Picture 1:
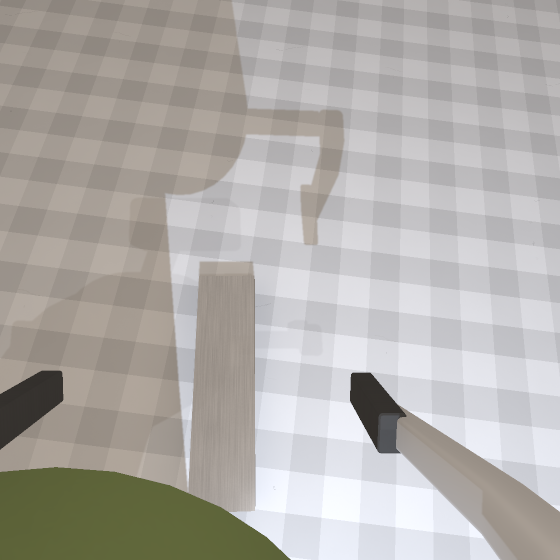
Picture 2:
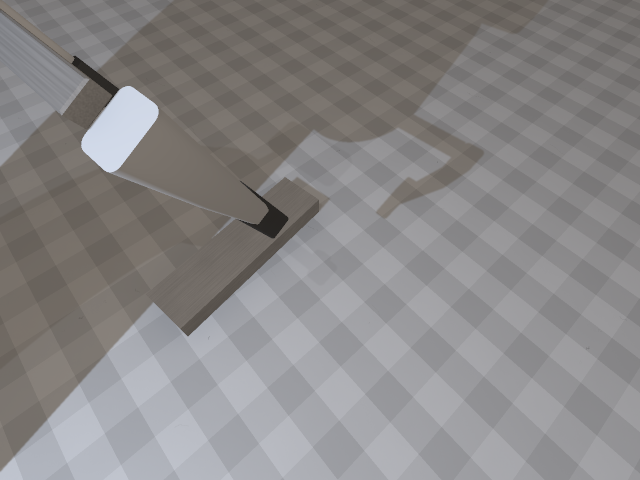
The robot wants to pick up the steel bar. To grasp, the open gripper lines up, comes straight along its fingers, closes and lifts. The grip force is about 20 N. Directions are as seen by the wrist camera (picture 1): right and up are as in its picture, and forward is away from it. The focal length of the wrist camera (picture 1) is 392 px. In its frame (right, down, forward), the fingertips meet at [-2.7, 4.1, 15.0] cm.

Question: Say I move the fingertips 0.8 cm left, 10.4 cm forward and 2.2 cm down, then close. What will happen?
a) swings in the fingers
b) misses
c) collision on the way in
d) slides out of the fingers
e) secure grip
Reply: e

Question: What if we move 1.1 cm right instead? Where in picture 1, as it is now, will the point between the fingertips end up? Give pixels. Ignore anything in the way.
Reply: [237, 386]

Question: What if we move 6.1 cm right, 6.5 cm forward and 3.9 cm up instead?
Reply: [342, 283]

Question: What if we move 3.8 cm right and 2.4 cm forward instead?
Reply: [304, 372]

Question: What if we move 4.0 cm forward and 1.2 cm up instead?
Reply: [223, 339]
